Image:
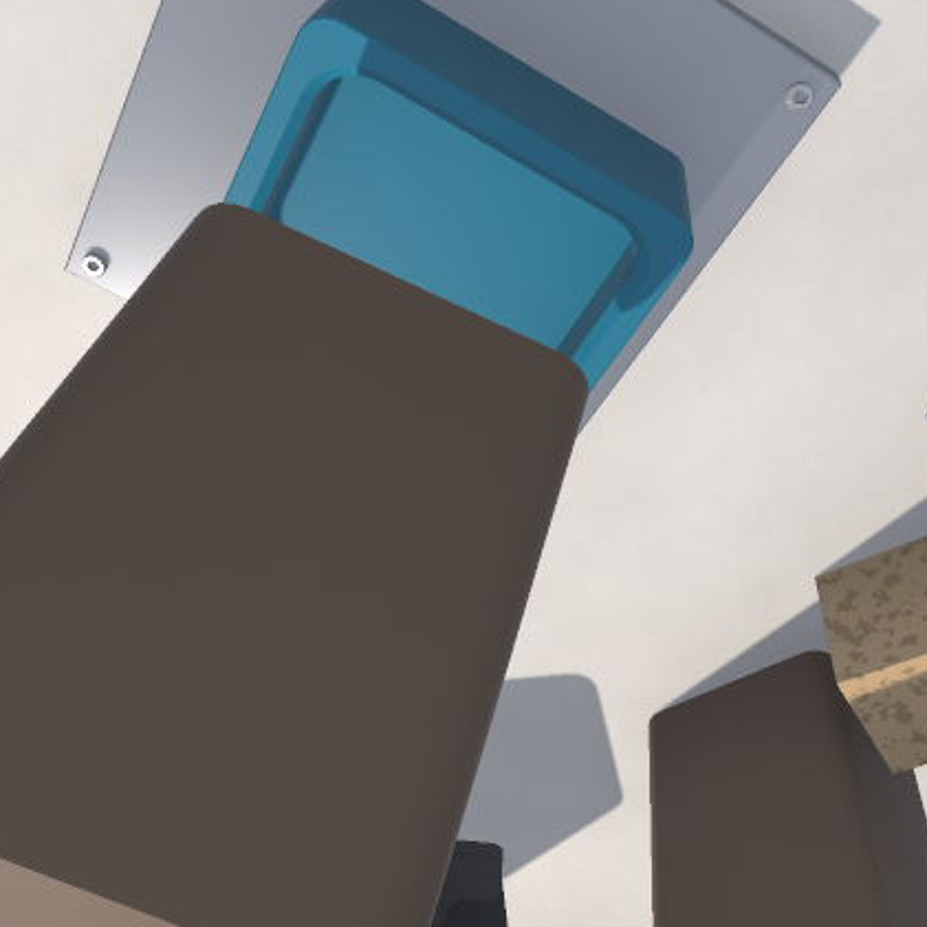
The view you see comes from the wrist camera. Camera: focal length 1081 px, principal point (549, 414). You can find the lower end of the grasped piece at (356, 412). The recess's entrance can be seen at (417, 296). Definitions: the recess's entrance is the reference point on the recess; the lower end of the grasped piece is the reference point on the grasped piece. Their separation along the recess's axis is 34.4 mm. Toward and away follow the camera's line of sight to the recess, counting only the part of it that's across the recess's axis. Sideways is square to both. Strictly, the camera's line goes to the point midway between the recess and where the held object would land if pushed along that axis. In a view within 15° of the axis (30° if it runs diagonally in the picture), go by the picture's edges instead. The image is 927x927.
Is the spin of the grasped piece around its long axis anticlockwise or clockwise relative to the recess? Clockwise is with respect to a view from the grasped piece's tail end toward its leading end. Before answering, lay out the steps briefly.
Across its leading end, its midline runs from (175, 331) to (530, 490)
Matched to the recess, that would run from (179, 316) to (521, 502)
So it's rolled about 7° anticlockwise
Final answer: Anticlockwise
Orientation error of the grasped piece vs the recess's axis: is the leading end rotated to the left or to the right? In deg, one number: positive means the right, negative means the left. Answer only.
5
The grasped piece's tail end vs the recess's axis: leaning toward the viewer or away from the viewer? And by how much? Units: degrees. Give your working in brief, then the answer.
If it were straight, the grasped piece would be seen about 36° from end-on
It's seen about 50° from end-on
Its tail end leans 50 - 36 = 14° away from the viewer, so its leading end points toward the viewer
Final answer: Away, 14°
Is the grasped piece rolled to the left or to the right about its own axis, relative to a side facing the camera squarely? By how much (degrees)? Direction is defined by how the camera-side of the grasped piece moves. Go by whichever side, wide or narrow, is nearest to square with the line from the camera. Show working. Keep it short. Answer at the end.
Across its leading end, its midline runs from (175, 331) to (530, 490)
Square to the camera, that would run from (176, 324) to (525, 496)
So it's rolled about 4° to the left
Final answer: Left, 4°
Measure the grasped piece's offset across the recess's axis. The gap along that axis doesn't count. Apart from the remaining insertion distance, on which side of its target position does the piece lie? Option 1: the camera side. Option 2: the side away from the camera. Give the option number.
2
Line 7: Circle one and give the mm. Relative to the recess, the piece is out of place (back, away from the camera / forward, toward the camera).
Back, away from the camera, 2.9 mm
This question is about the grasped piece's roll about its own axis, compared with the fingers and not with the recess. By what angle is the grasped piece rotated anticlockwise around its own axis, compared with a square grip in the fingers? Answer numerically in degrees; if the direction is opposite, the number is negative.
-18
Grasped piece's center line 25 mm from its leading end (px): (291, 539)
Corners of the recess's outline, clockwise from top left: (331, 59), (654, 246), (486, 482), (200, 341)
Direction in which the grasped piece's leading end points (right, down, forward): [0.23, -0.69, 0.69]
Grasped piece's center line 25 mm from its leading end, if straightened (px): (316, 518)
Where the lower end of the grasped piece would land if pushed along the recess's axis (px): (396, 303)
